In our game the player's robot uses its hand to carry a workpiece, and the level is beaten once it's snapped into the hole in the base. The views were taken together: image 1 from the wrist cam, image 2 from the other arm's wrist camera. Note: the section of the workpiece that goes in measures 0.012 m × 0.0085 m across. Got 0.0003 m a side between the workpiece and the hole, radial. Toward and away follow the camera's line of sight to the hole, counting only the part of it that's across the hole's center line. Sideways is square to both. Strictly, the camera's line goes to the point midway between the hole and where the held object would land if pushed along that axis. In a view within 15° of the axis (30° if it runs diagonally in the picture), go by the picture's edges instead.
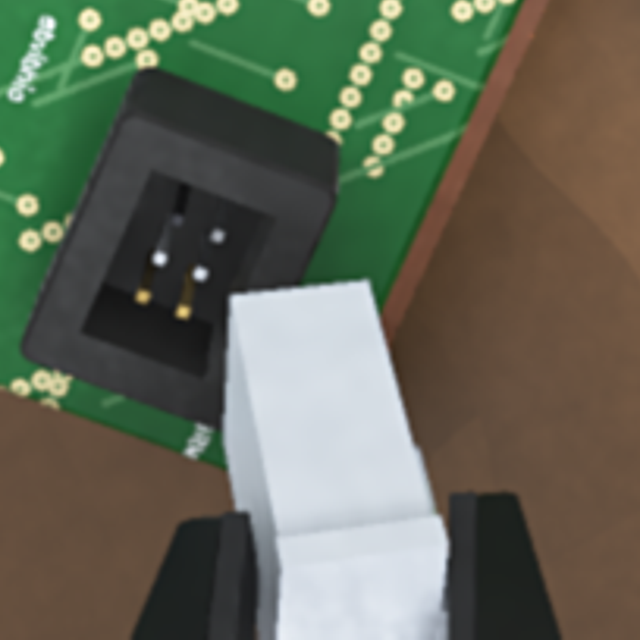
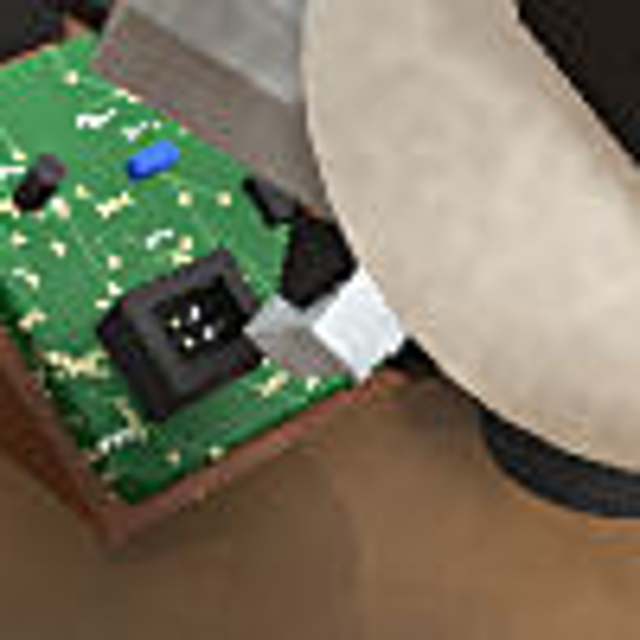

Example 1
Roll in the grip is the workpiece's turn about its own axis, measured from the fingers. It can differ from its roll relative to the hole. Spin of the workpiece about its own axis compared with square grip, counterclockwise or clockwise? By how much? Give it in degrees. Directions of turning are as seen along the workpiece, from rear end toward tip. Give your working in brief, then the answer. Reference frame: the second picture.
Across its tip, its midline runs from (272, 296) to (317, 342)
Square in the fingers, that would run from (269, 301) to (320, 338)
So it's rolled about 10° clockwise
Final answer: clockwise, 10°

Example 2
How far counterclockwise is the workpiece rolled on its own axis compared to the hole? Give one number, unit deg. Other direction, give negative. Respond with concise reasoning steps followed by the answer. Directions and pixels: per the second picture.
Across its tip, its midline runs from (272, 296) to (317, 342)
Matched to the hole, that would run from (281, 289) to (308, 349)
So it's rolled about 21° counterclockwise
Final answer: 21

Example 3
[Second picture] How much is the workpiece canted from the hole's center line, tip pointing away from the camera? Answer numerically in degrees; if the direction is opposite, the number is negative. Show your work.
Tip at (295, 319)
20 mm back along its center line: (364, 313)
If it were straight, that would be at (367, 252)
The difference has a component of 37.1 px closer to the camera
At about 6.54 px/mm, that's 37.1 / 6.54 = 5.7 mm
Its rear end leans asin(5.7 / 20) = 17° that way, so its tip points farther from the camera
Final answer: 17

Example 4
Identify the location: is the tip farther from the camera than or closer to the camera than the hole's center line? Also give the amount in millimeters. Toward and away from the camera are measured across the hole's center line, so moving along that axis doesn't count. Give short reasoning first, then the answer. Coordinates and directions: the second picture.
The second picture: tip at (295, 319), hole at (203, 319)
The first picture: tip at (294, 357), hole at (178, 275)
Let g be the gap along the axis, d the offset away from the second picture's camera, and s the offset downward in the second picture
s ≈ 8.3 mm
In the second picture it looks 8.1 mm out along the axis: 0.57 g + 0.82 d - 0.02 s = 8.1
In the first picture it looks 3.7 mm out along the axis: 0.41 g - 0.91 d - 0.05 s = 3.7
Solving: g = 12.7 mm, d = 1.2 mm
Final answer: farther, 1.2 mm

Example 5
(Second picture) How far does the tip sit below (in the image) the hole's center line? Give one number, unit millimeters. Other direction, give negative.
8.3

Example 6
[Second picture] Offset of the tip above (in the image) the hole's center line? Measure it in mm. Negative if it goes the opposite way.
-8.3

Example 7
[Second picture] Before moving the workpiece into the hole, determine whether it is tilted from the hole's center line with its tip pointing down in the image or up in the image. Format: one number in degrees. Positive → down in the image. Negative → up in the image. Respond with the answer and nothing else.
-14

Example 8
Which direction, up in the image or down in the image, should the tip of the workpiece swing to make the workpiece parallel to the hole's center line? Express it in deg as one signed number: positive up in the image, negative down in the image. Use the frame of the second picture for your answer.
-14
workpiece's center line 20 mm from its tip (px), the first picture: (351, 614)
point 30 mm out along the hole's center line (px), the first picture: (128, 500)
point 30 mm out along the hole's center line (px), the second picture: (303, 218)
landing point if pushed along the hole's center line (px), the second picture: (253, 358)
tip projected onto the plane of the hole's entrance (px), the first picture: (301, 274)
